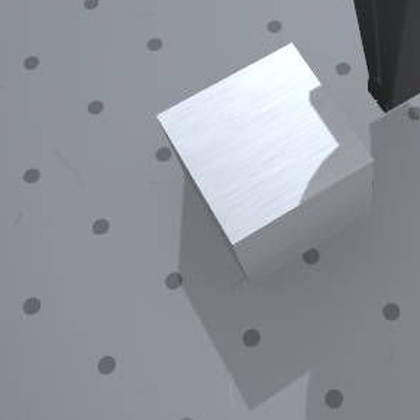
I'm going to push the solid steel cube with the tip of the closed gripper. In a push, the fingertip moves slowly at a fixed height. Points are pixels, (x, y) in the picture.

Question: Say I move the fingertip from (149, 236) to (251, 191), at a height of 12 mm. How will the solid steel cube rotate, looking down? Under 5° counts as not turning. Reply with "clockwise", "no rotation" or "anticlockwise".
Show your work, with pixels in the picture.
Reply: In the picture, it goes mostly right.
The center of mass is at (270, 167). Projected to the push's height, it's at (273, 180).
The push's line passes through the center of mass.
Pushing right, through the center of mass, slides it with almost no turn.
Answer: no rotation
